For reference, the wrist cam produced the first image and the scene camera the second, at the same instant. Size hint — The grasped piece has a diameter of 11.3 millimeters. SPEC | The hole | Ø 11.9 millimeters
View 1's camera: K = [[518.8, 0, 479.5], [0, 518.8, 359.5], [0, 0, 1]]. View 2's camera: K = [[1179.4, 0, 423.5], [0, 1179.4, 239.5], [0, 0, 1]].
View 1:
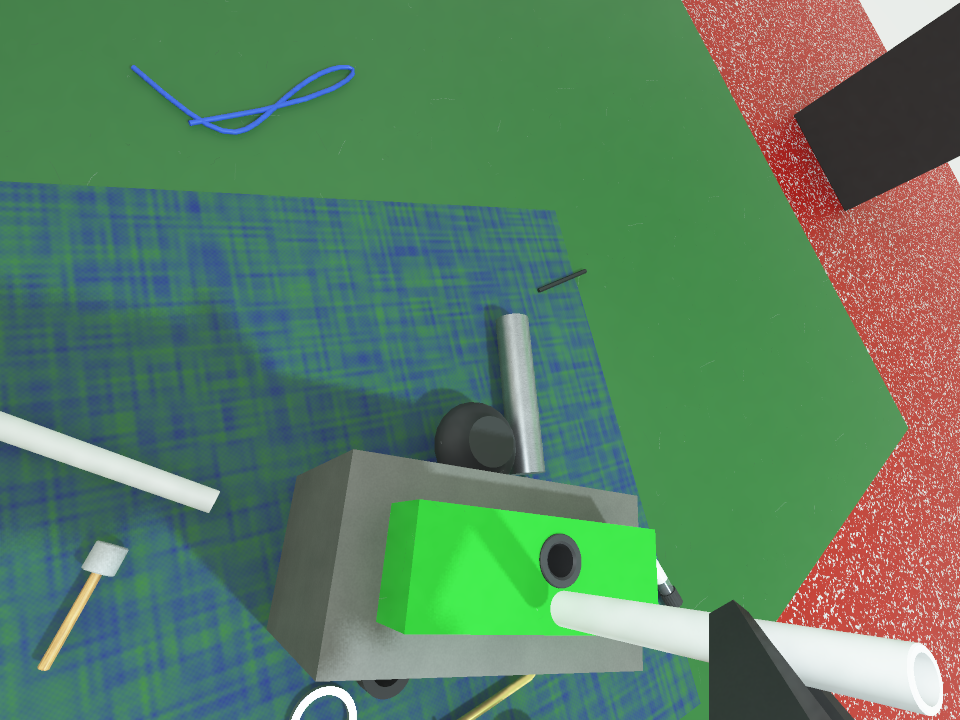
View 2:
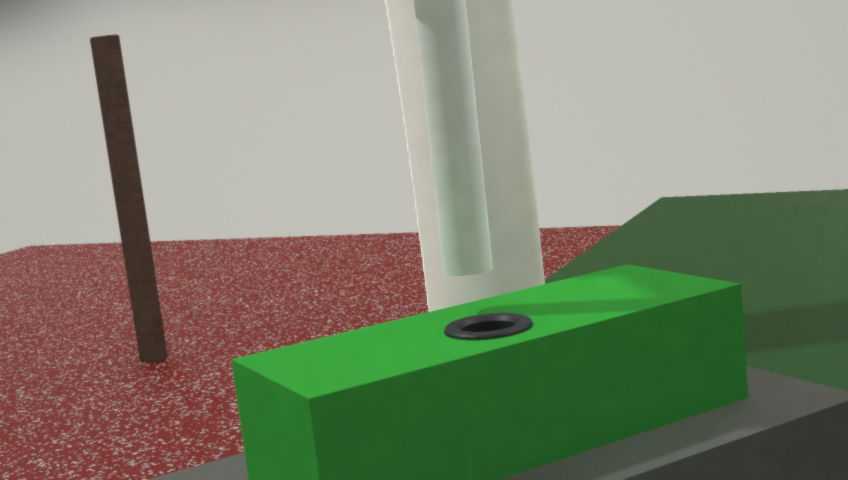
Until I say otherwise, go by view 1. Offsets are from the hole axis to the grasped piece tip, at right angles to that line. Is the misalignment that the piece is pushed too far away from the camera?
No
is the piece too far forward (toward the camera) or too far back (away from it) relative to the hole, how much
too far forward, 4.9 mm
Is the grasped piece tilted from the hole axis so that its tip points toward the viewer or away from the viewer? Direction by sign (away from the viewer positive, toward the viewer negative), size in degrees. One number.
0
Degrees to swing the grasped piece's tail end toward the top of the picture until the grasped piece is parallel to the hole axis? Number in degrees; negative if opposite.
0
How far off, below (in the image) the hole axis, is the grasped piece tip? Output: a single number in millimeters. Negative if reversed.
15.7
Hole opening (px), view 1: [562, 560]
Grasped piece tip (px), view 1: [563, 608]
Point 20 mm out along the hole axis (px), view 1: [598, 563]
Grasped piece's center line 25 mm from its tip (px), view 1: [614, 618]
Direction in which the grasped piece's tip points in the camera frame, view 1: [-0.49, 0.28, 0.83]
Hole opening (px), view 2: [487, 323]
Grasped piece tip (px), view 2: [468, 270]
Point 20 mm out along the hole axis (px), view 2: [478, 232]
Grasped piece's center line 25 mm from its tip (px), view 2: [456, 162]
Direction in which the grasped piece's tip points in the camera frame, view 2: [0.11, 0.98, 0.17]
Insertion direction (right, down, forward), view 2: [0.11, 0.98, 0.17]
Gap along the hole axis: 8.8 mm
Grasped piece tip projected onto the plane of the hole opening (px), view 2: [472, 307]
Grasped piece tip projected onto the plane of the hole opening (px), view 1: [548, 605]
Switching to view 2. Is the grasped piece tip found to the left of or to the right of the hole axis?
Left
